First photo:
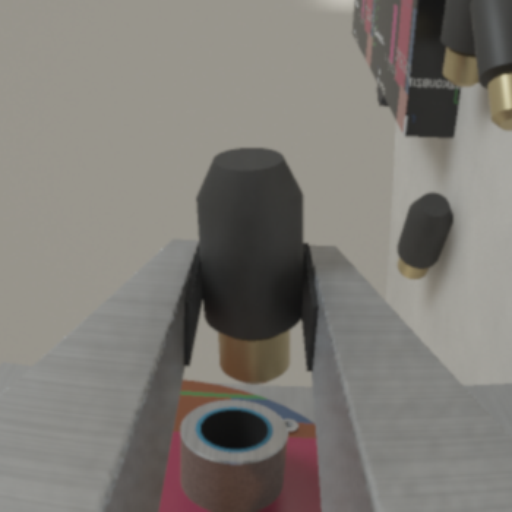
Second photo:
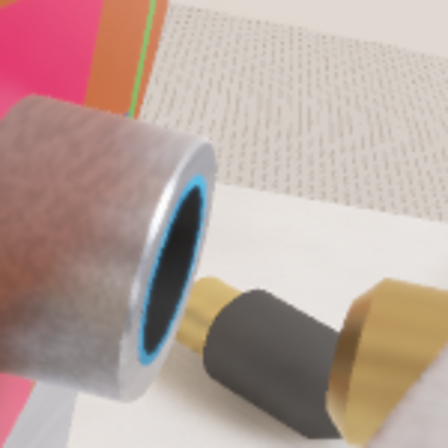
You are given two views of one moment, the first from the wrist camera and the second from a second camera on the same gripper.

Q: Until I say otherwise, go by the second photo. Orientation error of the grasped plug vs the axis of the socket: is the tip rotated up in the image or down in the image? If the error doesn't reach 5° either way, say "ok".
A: ok
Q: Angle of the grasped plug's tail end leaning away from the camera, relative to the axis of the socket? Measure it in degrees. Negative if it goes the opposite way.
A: -6
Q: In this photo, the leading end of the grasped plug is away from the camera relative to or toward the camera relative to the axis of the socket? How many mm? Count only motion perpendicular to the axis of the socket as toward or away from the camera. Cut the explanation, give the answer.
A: 1.4 mm away
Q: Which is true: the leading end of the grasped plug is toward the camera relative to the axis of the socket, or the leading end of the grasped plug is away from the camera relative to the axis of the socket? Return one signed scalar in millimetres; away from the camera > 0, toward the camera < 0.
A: 1.4
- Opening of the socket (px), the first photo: (234, 428)
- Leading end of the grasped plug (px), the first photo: (255, 369)
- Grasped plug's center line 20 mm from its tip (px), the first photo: (252, 284)
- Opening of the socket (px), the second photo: (173, 269)
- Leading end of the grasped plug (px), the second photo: (344, 355)
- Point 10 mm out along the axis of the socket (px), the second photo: (289, 298)
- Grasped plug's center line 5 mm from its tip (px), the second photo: (402, 367)
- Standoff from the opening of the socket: 15.6 mm
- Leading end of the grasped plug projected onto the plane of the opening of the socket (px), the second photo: (164, 310)
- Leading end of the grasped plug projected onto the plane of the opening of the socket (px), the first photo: (251, 430)
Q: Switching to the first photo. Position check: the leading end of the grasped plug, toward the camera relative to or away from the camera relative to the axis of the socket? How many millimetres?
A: 0.2 mm toward
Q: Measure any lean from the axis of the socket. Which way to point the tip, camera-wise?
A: Toward the camera.
